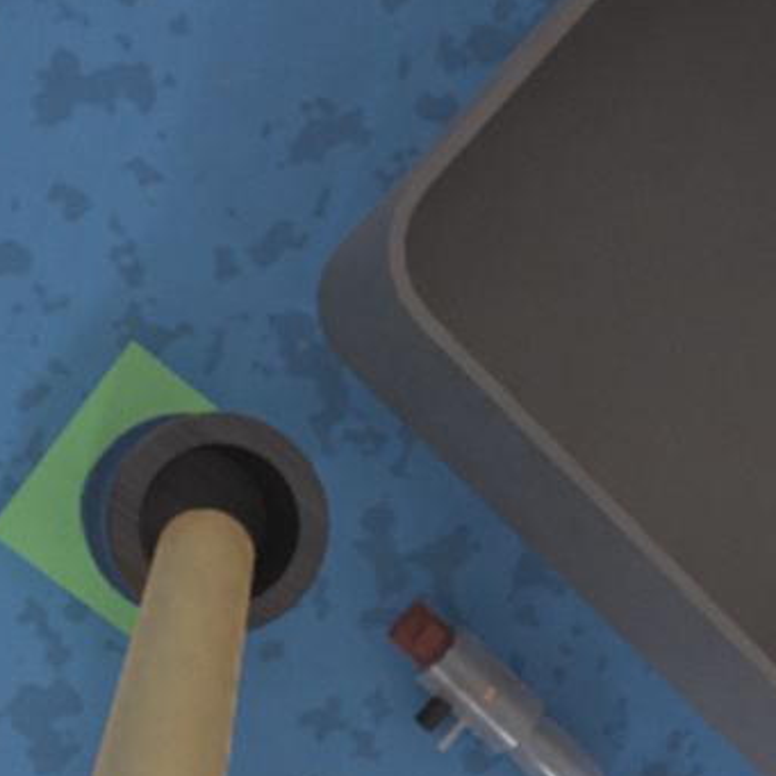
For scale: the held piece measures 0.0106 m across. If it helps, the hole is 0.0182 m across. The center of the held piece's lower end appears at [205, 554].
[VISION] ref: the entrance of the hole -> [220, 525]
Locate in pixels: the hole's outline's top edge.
[218, 442]
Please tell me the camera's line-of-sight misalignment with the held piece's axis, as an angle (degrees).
22 degrees
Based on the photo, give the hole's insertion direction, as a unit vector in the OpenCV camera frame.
[-0.18, -0.16, 0.97]
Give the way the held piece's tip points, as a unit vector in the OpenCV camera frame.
[-0.01, -0.48, 0.87]
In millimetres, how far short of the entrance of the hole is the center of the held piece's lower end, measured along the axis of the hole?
Can't tell exactly when looking along the axis: probably 0 to 6 mm. A side view would help.
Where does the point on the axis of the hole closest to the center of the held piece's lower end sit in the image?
[221, 525]
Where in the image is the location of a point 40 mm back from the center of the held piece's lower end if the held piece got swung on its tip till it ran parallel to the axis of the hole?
[248, 575]
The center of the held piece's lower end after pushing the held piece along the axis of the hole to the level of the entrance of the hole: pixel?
[203, 553]
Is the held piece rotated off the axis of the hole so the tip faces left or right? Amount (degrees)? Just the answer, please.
right, 9 degrees
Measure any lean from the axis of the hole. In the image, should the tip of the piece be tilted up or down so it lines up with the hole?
down
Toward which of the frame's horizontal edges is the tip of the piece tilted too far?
Toward the top edge
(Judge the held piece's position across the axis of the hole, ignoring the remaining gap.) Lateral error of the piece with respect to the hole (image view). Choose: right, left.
Left
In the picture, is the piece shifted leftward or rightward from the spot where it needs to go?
It's shifted leftward.
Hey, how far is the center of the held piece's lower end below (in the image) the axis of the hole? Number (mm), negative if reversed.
+3.2
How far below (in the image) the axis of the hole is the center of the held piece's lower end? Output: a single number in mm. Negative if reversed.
+3.2
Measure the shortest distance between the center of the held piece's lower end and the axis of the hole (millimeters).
3.7 mm
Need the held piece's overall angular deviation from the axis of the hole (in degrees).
22 degrees
